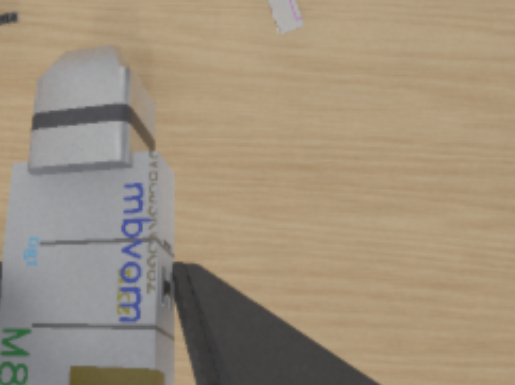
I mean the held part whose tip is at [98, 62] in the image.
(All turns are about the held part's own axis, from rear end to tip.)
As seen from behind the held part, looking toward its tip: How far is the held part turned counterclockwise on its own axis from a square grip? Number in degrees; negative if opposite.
22
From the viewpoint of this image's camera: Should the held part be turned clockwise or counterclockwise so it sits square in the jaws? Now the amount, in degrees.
clockwise, 22°
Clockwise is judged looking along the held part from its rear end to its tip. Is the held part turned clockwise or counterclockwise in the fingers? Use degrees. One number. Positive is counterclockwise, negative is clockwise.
22
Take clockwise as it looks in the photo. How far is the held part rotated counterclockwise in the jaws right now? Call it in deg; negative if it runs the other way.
22
